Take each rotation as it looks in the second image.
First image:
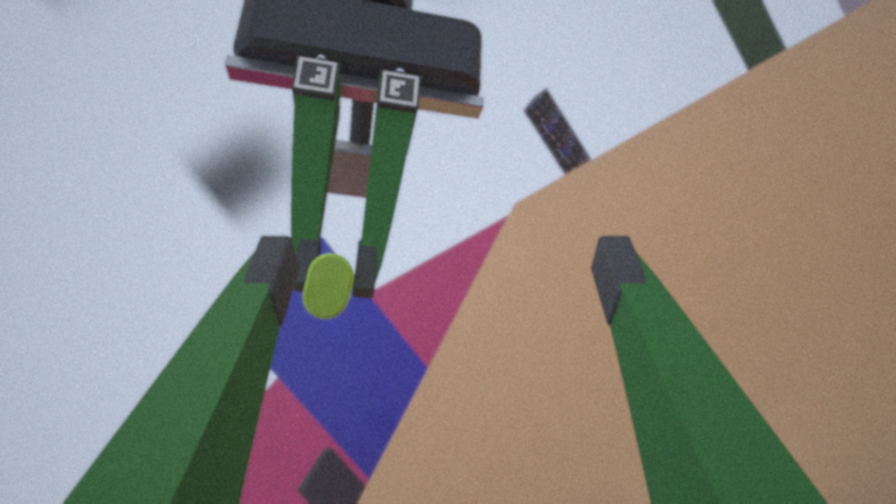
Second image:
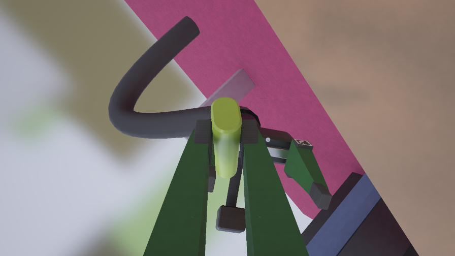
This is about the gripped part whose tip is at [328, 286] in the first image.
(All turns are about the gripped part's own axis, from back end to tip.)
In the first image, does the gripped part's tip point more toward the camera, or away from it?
Toward

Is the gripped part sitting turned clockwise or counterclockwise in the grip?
Counterclockwise

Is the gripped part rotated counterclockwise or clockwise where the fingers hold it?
Counterclockwise
